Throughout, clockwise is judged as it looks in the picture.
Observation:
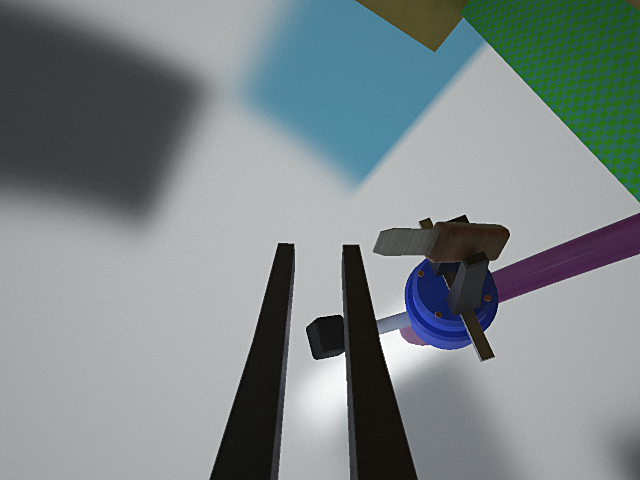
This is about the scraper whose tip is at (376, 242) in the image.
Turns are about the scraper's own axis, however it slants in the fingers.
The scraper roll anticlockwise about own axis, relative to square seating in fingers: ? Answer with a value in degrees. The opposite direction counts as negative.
30
